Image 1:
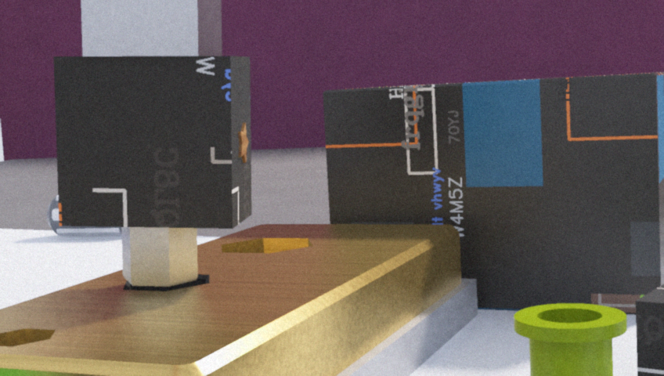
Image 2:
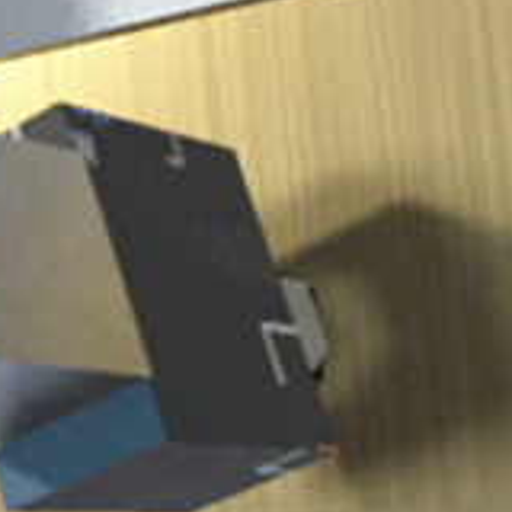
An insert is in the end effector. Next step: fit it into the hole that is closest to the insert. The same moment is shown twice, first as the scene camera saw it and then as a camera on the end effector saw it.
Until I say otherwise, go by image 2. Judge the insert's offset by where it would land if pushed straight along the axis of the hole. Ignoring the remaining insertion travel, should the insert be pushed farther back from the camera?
Yes.

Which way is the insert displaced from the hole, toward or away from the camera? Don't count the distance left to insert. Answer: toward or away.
toward

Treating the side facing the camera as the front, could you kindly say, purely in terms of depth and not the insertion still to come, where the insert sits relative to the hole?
In front of it

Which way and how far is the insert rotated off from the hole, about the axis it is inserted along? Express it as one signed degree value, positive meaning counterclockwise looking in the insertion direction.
+16.1°

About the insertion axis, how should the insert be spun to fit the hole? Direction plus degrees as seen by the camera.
CW 16.1°

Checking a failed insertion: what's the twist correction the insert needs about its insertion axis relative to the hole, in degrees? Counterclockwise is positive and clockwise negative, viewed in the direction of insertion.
-16.1°

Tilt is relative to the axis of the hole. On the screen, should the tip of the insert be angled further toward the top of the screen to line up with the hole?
Yes
